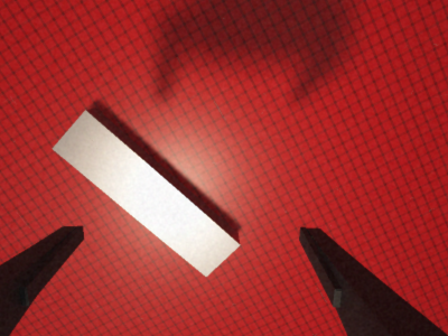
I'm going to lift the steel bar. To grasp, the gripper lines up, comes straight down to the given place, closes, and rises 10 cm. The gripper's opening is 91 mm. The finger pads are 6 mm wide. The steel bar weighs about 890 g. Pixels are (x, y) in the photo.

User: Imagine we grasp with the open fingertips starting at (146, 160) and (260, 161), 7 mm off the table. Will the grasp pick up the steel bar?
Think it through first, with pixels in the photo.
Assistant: Way in: a finger hits the steel bar at (140, 168).
Answer: No
